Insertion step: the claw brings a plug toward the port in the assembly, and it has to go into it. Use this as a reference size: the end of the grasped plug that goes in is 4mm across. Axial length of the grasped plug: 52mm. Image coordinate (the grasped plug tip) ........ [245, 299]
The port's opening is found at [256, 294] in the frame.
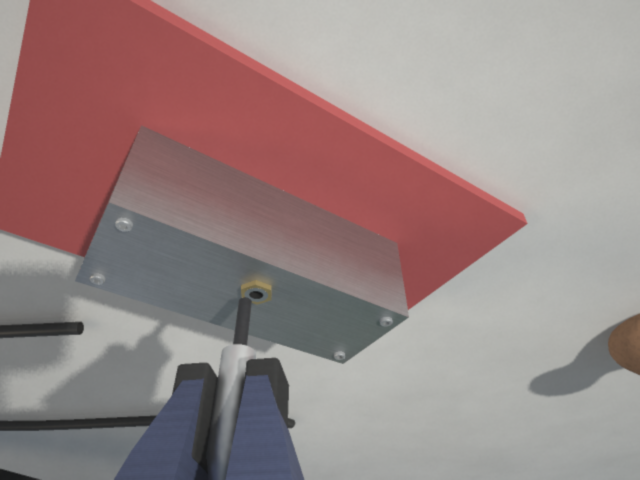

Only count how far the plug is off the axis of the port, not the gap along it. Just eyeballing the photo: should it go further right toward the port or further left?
It should go further right.
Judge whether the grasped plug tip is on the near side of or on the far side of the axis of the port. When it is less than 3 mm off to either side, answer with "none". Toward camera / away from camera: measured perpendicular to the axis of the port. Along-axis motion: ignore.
none
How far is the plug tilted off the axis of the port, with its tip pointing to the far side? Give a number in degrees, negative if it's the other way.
0
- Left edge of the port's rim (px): [249, 294]
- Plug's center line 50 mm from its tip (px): [223, 477]
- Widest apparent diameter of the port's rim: 14 px
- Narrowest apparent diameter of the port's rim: 8 px
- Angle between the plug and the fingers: 1 degree
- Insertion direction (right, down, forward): [-0.01, -0.74, 0.67]
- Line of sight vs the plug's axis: 55 degrees
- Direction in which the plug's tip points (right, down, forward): [0.00, -0.73, 0.68]
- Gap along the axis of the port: 0.25 cm
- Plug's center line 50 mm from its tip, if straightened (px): [224, 477]
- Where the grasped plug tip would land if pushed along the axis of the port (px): [246, 293]
